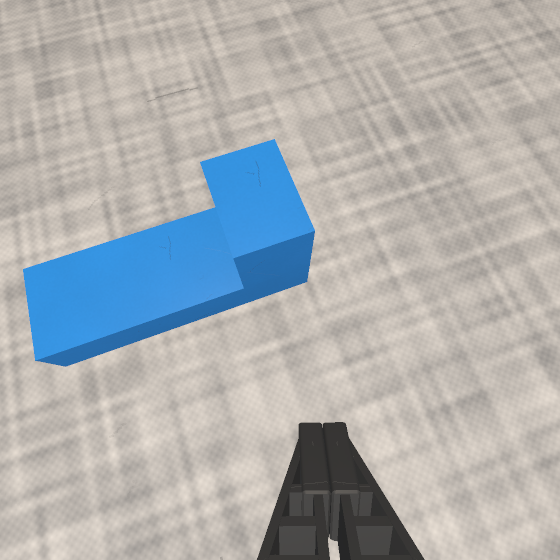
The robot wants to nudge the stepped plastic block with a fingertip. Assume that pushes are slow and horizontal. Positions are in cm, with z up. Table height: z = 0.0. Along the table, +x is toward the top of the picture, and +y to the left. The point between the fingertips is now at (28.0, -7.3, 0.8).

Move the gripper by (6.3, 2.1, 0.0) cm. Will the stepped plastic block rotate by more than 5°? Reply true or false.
true
